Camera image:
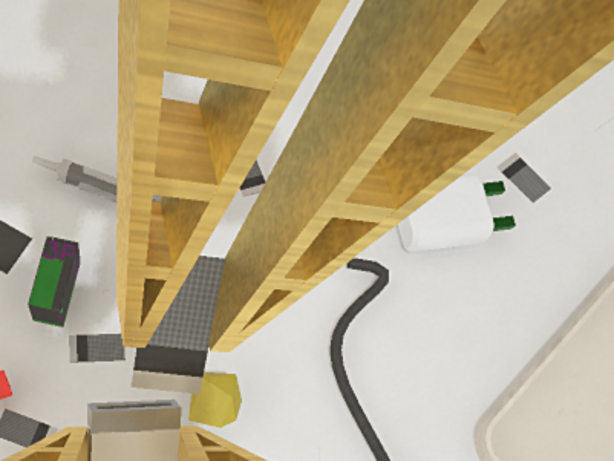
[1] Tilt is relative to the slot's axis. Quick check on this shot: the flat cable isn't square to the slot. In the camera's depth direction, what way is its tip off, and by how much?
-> Away from the camera, 3°
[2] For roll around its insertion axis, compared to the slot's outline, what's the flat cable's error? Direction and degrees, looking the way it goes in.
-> Clockwise 7°
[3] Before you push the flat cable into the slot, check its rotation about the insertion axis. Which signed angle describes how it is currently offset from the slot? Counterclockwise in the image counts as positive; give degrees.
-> -7°
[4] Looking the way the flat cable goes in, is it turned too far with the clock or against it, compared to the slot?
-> With it
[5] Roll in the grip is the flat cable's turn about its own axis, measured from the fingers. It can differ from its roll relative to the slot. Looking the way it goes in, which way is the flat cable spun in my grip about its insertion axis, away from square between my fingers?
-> Clockwise
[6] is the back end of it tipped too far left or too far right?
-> right
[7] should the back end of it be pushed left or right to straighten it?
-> left
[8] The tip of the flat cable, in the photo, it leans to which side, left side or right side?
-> left
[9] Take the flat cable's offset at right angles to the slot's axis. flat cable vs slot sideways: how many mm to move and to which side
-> 6.8 mm, left
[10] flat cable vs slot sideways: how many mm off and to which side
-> 6.8 mm, right
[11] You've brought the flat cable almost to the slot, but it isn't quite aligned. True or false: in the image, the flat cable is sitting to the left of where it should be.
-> False
